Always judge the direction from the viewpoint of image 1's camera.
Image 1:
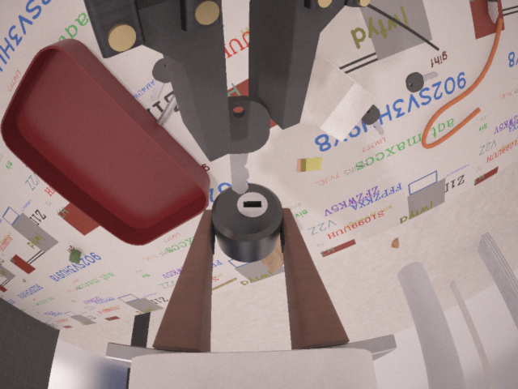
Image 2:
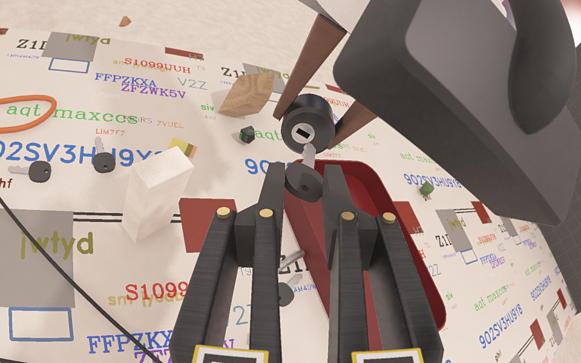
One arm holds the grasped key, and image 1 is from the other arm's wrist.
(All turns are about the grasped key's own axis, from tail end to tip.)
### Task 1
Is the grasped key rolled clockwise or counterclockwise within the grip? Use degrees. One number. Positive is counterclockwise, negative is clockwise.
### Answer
-26

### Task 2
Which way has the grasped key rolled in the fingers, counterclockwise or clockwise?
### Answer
Clockwise
